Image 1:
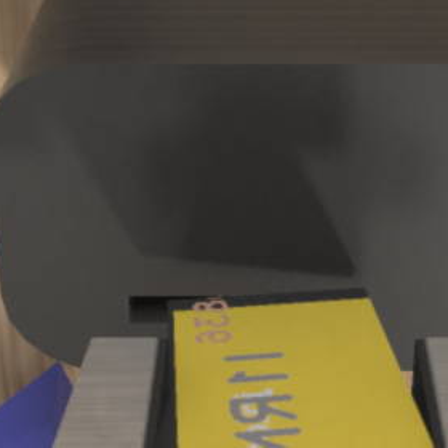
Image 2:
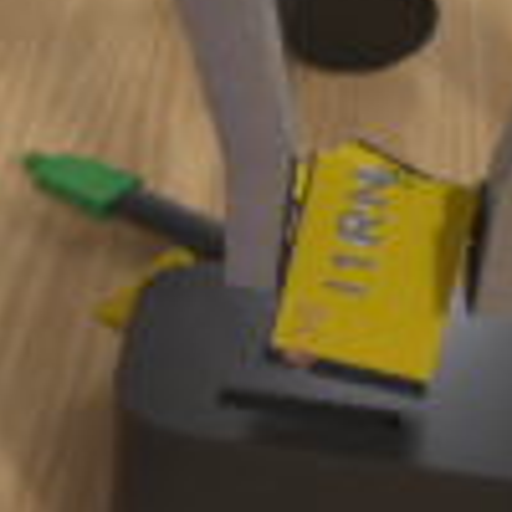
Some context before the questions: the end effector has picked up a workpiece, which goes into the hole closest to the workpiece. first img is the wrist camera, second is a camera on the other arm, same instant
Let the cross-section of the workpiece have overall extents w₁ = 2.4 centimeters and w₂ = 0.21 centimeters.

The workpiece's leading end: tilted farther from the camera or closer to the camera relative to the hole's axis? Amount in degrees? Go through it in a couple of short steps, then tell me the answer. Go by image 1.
Leading end at (267, 301)
20 mm back along its center line: (288, 396)
If it were straight, that would be at (266, 440)
The difference has a component of 37.5 px closer to the camera
At about 7.1 px/mm, that's 37.5 / 7.1 = 5.3 mm
Its rear end leans asin(5.3 / 20) = 15° that way, so its leading end points farther from the camera
So: Farther, 15°

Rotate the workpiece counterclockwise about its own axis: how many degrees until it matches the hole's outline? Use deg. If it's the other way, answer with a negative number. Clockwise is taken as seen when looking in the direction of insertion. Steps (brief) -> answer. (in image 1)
Across its leading end, its midline runs from (167, 307) to (364, 294)
Matched to the hole, that would run from (167, 307) to (364, 294)
So it's rolled about 0°
So: 0

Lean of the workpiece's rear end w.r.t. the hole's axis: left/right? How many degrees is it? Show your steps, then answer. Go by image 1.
Leading end at (267, 301)
20 mm back along its center line: (288, 396)
If it were straight, that would be at (266, 440)
The difference has a component of 20.0 px right
At about 9.78 px/mm, that's 20.0 / 9.78 = 2.0 mm
Its rear end leans asin(2.0 / 20) = 6° that way, so its leading end points left
So: Right, 6°

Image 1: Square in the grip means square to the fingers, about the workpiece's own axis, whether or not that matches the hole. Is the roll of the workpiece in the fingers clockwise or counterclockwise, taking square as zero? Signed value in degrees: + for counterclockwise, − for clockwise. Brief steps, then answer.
Across its leading end, its midline runs from (167, 307) to (364, 294)
Square in the fingers, that would run from (167, 306) to (364, 296)
So it's rolled about 1° counterclockwise
So: 1

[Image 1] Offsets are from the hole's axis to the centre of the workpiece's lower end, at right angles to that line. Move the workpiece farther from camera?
Yes

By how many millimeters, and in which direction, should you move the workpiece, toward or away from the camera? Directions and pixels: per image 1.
4.4 mm away from the camera
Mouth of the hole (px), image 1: (233, 311)
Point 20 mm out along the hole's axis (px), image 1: (227, 447)
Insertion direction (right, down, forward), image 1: [0.00, -0.41, 0.91]
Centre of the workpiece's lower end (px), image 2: (342, 378)
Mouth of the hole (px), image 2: (309, 407)
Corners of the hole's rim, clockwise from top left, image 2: (220, 386), (400, 410), (400, 429), (217, 404)
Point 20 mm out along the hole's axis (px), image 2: (325, 292)
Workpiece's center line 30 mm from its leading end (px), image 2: (392, 184)
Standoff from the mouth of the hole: 2.8 mm
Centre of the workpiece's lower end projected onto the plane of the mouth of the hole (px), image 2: (340, 394)
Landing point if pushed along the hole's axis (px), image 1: (267, 284)

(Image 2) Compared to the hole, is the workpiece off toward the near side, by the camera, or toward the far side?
Toward the far side, 4.4 mm.

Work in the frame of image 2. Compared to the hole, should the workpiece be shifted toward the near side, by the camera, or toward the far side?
Toward the near side, 4.4 mm.
